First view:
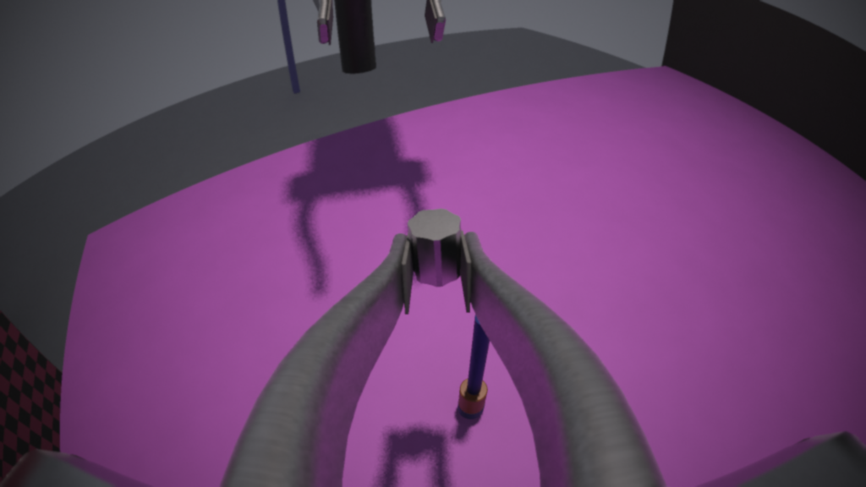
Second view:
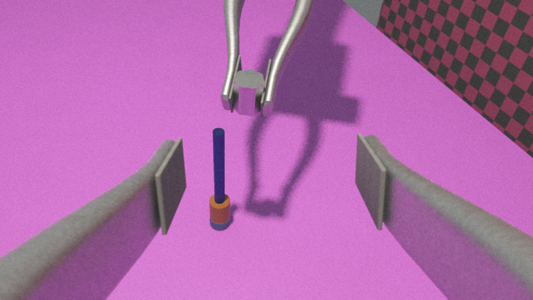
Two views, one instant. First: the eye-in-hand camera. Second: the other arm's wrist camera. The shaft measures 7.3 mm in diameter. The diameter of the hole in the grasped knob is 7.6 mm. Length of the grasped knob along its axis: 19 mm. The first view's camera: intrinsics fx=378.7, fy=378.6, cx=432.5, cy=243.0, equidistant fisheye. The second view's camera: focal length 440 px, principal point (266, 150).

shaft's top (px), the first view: (484, 317)
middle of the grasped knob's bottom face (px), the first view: (437, 270)
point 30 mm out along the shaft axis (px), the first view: (491, 261)
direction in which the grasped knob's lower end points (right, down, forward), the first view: [0.05, 0.78, 0.63]
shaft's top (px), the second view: (218, 131)
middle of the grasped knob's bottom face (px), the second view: (247, 106)
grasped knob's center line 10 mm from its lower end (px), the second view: (248, 92)
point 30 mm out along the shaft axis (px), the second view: (217, 90)
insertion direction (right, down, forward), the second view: [-0.06, 0.73, 0.68]
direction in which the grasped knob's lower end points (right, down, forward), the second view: [-0.08, 0.69, 0.72]
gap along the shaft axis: 24 mm
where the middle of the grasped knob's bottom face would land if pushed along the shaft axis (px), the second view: (246, 138)
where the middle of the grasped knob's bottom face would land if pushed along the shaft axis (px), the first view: (438, 313)

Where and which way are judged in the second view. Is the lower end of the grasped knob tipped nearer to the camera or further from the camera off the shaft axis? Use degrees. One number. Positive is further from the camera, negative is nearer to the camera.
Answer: 4

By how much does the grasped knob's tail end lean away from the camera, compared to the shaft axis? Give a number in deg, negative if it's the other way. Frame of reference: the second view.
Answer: -4

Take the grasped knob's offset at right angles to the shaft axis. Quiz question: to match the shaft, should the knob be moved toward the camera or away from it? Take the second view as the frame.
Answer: Away from it

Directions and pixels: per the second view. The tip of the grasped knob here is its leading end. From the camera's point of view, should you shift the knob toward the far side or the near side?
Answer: The far side
